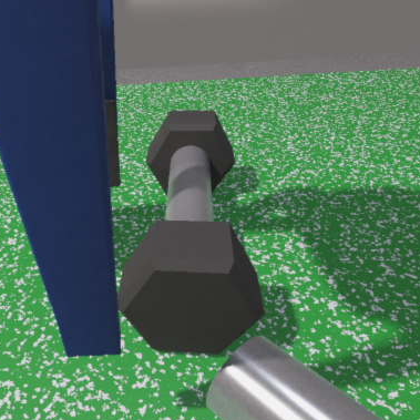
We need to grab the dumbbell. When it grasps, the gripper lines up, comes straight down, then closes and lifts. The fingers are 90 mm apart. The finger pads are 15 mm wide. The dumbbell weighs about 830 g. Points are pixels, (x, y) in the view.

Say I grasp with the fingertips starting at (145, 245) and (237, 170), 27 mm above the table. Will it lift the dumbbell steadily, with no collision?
No.
